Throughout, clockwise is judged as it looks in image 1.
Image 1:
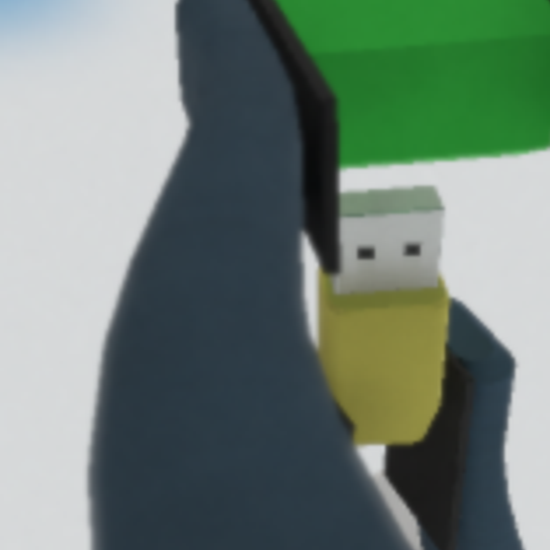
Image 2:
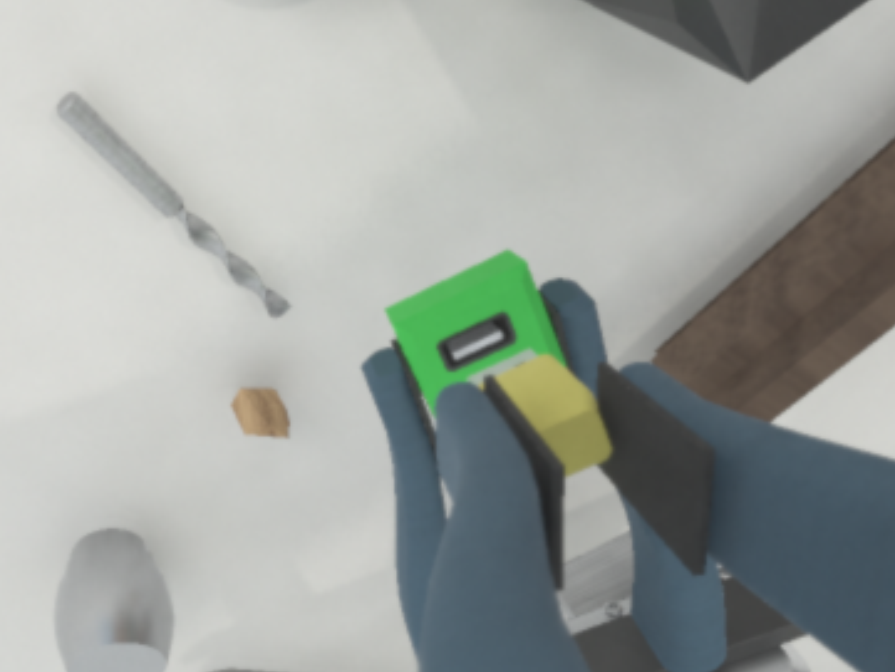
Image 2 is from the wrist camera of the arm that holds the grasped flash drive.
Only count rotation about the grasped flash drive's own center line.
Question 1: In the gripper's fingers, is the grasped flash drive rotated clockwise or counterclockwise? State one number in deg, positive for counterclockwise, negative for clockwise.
-20

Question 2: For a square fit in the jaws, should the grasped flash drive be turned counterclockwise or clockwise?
Counterclockwise
